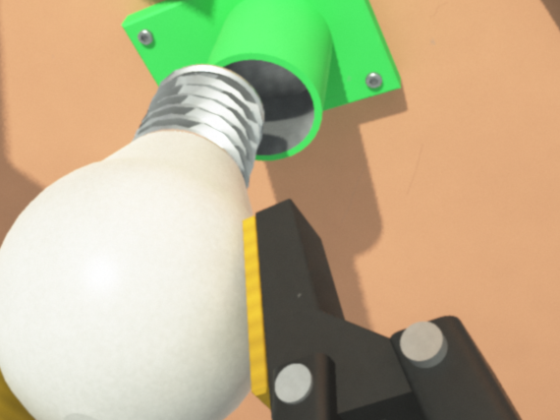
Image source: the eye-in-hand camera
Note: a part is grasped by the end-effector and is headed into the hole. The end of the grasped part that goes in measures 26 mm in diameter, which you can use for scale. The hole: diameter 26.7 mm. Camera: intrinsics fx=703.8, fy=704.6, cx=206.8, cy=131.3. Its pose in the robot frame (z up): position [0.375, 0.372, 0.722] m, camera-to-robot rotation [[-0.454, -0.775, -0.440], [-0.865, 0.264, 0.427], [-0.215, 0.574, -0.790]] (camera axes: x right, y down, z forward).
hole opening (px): [256, 109]
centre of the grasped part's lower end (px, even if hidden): [210, 110]
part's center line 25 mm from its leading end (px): [182, 181]
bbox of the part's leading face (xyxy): [160, 65, 261, 151]
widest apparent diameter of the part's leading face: 104 px
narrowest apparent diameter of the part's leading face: 82 px
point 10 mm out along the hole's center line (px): [249, 134]
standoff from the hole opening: 6.4 mm
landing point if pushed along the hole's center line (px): [216, 95]
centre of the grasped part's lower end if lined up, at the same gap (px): [252, 125]
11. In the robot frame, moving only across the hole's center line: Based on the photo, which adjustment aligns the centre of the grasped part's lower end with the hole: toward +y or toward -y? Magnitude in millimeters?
7.3 mm -y
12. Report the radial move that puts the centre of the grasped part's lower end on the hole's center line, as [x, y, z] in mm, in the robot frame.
[-6.9, -7.3, 0.0]
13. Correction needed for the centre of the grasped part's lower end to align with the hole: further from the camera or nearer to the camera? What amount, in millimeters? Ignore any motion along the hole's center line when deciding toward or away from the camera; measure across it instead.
0.3 mm further
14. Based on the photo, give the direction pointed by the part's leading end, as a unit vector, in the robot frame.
[0.01, -0.02, -1.00]
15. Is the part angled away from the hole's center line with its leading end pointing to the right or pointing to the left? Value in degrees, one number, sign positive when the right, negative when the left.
0
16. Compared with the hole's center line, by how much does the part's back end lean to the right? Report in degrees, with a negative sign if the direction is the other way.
0
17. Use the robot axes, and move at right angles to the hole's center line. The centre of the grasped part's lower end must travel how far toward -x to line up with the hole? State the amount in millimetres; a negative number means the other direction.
6.9
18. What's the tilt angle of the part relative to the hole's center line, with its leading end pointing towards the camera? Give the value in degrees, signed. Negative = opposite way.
1
